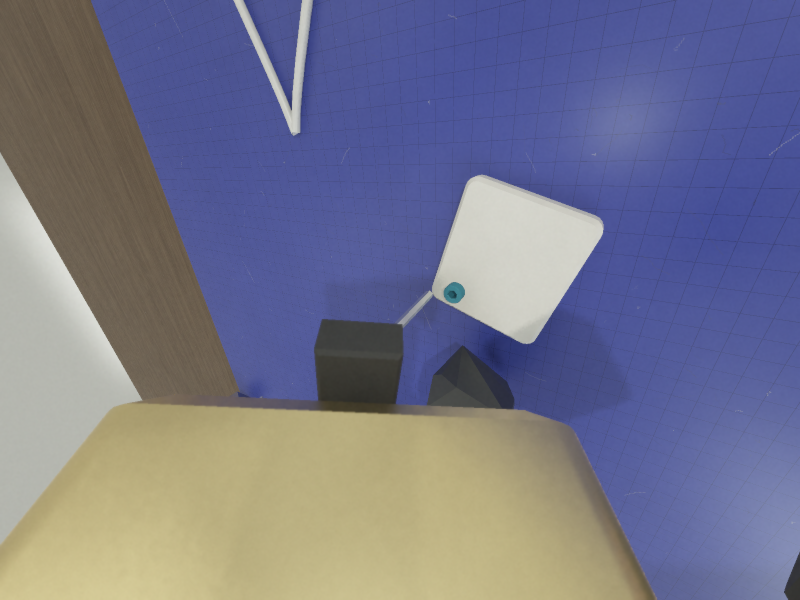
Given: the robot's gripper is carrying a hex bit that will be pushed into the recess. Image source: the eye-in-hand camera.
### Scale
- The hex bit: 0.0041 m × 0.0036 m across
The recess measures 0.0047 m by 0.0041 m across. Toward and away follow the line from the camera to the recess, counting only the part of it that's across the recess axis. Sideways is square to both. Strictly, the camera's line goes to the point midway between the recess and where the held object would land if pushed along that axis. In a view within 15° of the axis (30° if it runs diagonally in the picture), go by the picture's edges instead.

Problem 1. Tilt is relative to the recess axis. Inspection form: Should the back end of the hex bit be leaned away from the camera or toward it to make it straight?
The back end should be leaned 3° toward the camera.
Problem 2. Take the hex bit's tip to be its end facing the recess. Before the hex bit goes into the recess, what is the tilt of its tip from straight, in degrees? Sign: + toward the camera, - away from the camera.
+3°
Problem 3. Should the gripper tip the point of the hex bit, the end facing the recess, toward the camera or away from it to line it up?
Away from it
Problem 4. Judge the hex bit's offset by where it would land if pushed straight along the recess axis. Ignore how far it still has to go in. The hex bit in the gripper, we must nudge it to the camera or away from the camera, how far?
To the camera, 3 mm.
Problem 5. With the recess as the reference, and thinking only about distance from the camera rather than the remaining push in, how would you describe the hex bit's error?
Further from the camera than the target
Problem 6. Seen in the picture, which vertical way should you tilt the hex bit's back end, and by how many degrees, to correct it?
Up, 2°
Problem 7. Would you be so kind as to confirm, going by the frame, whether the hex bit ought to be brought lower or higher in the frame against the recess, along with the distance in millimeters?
Lower, 8 mm
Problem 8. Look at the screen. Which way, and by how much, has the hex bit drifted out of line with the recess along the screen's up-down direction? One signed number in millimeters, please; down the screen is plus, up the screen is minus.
-8 mm
